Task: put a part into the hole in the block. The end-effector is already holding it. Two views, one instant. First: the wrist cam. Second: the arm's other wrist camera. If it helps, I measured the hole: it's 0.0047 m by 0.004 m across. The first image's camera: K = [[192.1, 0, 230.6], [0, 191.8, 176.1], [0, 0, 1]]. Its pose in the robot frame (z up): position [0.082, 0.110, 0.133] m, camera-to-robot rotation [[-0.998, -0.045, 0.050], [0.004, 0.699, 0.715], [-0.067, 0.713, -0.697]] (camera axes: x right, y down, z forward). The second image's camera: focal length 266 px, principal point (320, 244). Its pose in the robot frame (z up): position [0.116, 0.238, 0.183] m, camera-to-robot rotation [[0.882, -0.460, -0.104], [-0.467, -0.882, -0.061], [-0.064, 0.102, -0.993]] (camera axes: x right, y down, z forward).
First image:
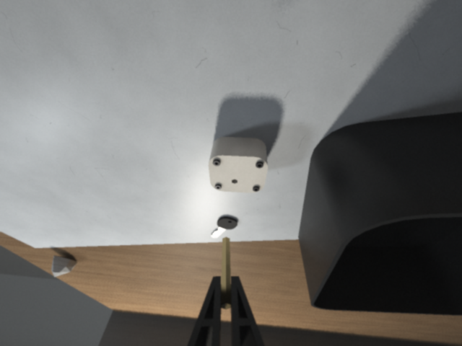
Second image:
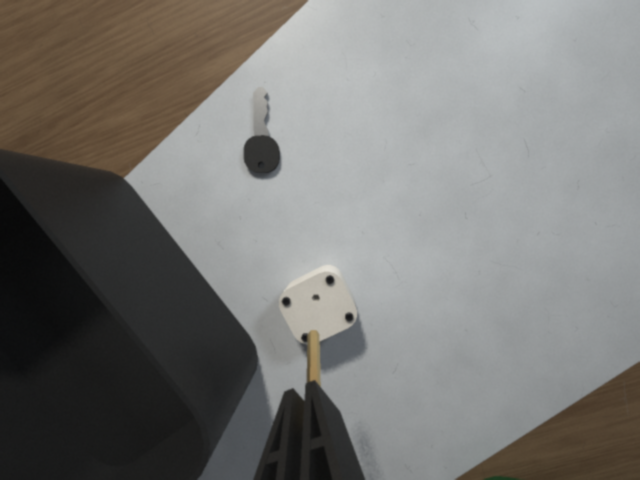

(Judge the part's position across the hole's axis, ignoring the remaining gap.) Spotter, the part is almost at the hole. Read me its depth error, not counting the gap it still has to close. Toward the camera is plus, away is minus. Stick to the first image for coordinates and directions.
+1.3 mm

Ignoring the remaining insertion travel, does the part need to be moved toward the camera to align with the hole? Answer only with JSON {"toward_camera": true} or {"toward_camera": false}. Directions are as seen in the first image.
{"toward_camera": false}

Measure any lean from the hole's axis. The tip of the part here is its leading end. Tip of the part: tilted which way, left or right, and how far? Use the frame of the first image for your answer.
4° to the left

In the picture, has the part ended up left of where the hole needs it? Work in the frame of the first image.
Yes

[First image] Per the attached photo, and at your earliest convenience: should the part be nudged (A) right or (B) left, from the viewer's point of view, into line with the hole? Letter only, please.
A

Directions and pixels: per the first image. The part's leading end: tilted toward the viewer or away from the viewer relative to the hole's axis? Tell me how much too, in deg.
Away, 20°

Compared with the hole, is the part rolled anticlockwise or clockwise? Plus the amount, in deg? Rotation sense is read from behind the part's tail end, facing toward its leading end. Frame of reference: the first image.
Can't tell exactly from this view: somewhere between 14° clockwise and 15° anticlockwise. A closer look or another angle would help.

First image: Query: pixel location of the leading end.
(226, 239)

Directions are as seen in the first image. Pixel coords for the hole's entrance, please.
(234, 181)

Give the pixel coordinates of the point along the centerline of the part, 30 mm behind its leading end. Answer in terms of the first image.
(225, 297)

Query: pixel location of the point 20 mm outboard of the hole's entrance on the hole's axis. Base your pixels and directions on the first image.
(232, 205)

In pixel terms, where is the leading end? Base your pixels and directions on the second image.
(313, 333)

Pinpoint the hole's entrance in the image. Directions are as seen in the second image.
(315, 298)

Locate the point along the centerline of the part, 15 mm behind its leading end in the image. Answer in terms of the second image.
(313, 367)

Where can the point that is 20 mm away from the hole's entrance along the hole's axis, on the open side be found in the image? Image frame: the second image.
(312, 311)

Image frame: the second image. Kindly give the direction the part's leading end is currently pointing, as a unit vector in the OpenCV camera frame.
[-0.02, -0.44, 0.90]

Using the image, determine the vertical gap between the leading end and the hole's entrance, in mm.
42.7 mm

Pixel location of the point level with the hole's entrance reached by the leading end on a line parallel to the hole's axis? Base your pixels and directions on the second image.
(320, 298)

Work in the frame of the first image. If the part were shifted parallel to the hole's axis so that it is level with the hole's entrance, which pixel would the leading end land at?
(231, 179)

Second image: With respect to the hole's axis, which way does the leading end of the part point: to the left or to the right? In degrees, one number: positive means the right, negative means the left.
-9

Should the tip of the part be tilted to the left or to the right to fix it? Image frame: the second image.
The tip should be tilted to the right.

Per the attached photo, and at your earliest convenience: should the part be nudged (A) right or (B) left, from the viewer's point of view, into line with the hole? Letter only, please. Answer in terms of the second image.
B

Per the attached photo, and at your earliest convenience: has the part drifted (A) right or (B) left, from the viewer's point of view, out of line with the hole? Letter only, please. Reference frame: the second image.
A
